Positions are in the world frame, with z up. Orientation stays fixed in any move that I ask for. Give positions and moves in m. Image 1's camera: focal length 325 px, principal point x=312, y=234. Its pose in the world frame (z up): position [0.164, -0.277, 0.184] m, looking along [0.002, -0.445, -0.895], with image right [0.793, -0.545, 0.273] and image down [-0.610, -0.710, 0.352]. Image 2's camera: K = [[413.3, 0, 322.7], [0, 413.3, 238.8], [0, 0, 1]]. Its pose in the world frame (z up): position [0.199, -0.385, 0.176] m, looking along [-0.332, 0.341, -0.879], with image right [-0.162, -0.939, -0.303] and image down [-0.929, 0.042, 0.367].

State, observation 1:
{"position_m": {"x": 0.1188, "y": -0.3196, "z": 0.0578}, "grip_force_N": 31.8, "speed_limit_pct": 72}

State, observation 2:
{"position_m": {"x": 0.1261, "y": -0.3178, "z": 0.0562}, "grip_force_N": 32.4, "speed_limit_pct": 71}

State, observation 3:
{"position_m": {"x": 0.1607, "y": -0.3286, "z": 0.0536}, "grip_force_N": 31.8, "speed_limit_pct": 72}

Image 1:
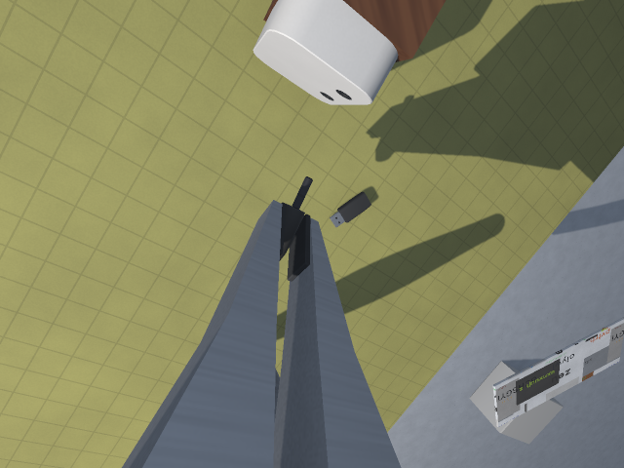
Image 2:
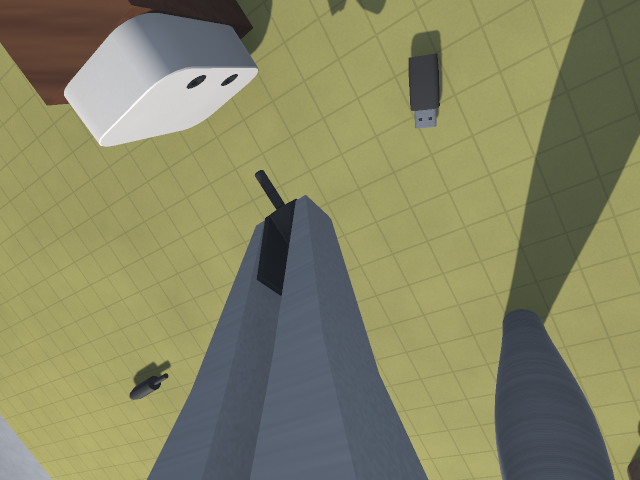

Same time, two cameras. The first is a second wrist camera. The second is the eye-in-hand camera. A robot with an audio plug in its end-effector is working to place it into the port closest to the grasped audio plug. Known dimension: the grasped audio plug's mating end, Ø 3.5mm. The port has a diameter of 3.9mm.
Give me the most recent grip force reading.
31.8 N
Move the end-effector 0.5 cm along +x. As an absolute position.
{"x": 0.1657, "y": -0.3286, "z": 0.0536}
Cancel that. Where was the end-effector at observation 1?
{"x": 0.1188, "y": -0.3196, "z": 0.0578}
